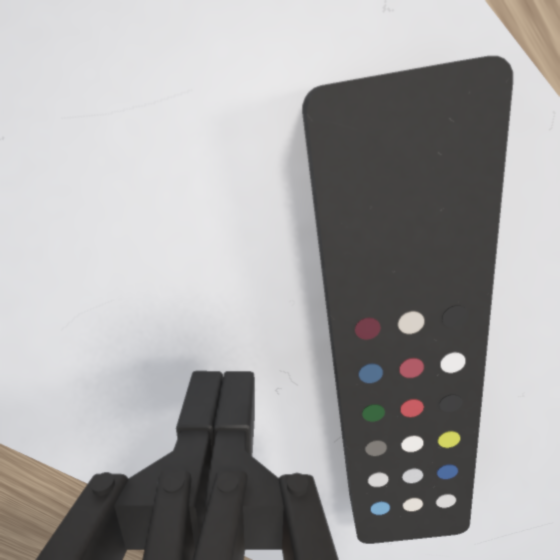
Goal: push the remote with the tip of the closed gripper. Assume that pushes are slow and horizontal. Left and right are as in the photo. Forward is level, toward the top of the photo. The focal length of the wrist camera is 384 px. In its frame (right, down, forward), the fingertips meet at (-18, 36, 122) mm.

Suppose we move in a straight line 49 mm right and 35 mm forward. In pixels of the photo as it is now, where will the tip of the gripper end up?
(392, 297)

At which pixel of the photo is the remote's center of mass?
(402, 359)

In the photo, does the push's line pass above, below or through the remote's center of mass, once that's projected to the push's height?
Above it

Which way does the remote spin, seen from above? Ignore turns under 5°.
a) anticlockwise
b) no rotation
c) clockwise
c
